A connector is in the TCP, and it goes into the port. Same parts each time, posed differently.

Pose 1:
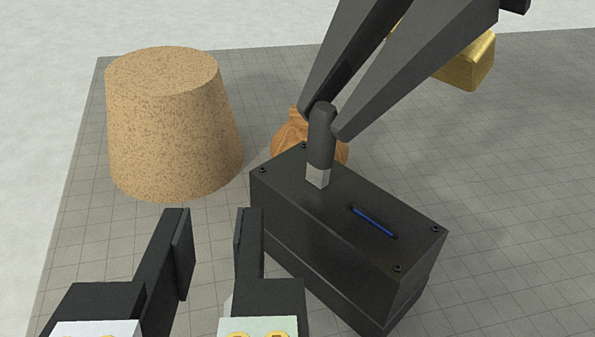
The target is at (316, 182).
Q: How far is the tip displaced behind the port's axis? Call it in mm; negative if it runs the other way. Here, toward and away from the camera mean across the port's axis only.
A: 0
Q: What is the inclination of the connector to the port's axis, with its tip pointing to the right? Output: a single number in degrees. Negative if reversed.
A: 0
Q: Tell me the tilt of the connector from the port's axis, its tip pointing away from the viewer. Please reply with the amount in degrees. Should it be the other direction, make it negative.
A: 0
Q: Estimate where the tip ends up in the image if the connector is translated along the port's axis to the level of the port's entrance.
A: (316, 182)

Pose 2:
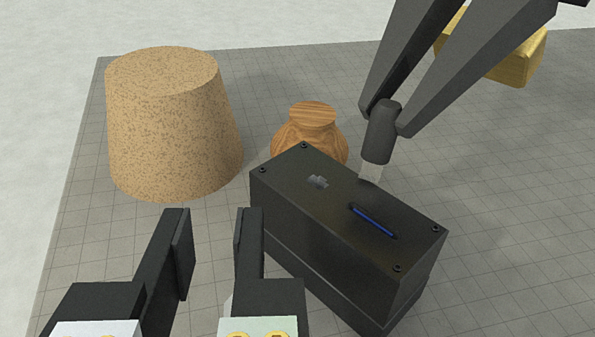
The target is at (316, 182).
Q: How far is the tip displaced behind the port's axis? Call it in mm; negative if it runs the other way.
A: +10
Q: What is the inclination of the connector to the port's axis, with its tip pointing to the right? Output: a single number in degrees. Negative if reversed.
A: -2
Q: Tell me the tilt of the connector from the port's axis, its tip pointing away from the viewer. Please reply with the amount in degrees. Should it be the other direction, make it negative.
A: +2
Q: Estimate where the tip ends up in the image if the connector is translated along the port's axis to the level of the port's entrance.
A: (368, 180)
